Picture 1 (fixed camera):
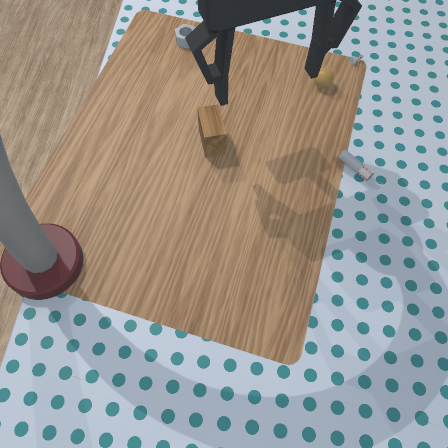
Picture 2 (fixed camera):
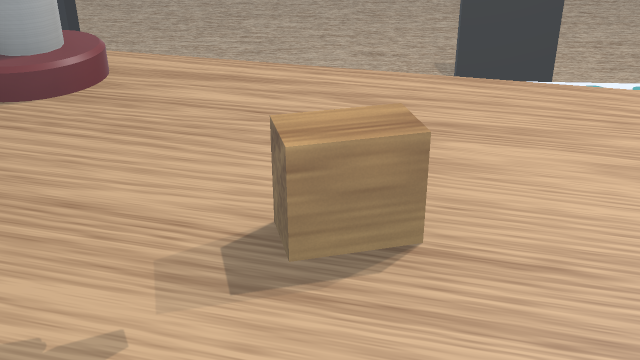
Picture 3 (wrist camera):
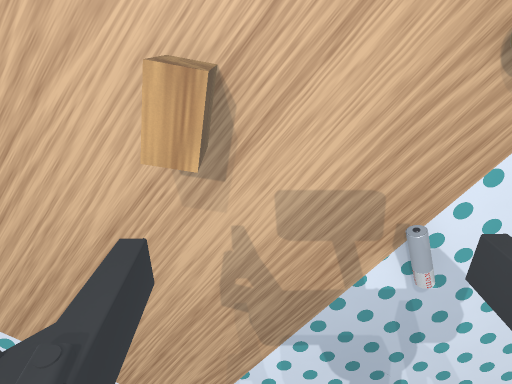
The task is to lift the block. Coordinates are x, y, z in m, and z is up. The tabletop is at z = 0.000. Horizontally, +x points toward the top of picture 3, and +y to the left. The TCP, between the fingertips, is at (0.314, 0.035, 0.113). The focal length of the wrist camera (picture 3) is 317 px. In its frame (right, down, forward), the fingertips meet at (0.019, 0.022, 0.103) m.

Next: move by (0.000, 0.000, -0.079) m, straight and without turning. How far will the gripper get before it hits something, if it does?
About 0.070 m

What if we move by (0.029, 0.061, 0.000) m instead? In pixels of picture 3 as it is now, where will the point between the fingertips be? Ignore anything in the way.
(105, 180)

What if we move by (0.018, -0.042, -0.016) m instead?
(429, 189)

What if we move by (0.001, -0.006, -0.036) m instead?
(311, 204)

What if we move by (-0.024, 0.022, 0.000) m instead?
(245, 315)
